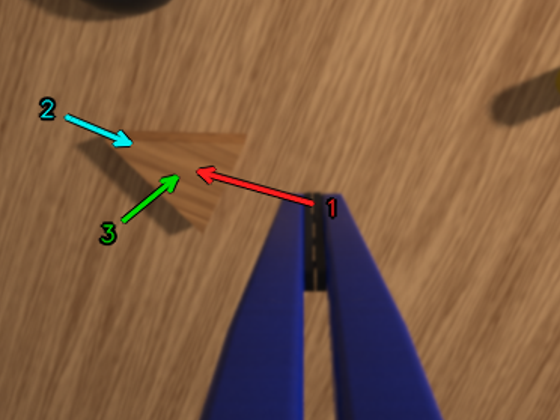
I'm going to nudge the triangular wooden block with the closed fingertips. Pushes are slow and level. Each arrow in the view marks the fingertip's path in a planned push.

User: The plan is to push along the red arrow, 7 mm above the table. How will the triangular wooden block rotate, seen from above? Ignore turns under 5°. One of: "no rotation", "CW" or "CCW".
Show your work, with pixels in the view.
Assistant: The push goes from (311, 203) to (199, 171).
In the view, it goes mostly left.
The center of mass is at (187, 167).
The push's line passes through the center of mass.
Pushing left, through the center of mass, slides it with almost no turn.
Answer: no rotation
